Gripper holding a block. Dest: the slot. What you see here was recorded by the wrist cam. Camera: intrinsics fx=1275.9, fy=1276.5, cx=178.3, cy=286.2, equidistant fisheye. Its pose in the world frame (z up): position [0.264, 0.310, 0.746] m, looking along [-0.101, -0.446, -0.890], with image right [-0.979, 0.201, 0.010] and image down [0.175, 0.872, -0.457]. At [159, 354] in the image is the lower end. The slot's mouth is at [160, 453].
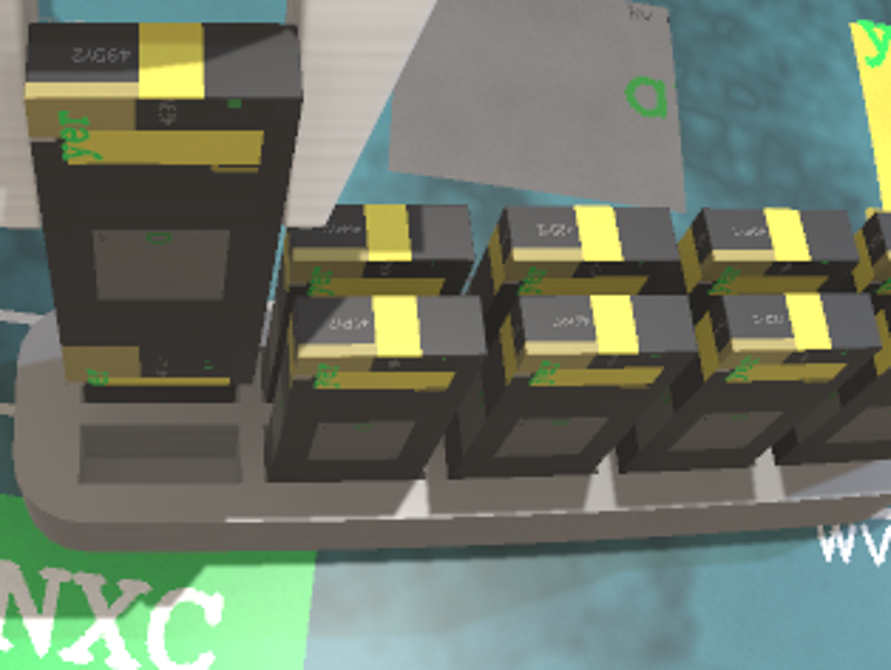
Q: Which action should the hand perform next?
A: It's lined up and straight, so push it straight in.
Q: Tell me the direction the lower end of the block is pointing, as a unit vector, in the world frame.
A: [0.01, 0.00, -1.00]
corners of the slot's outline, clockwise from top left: [79, 424], [240, 423], [242, 483], [78, 483]
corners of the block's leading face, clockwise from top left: [68, 325], [250, 325], [252, 384], [66, 384]
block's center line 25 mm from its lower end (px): [160, 268]
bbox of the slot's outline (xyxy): [78, 423, 242, 483]
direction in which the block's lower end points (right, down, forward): [-0.02, 0.46, 0.89]
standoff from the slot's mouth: 39.6 mm
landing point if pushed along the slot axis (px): [160, 453]
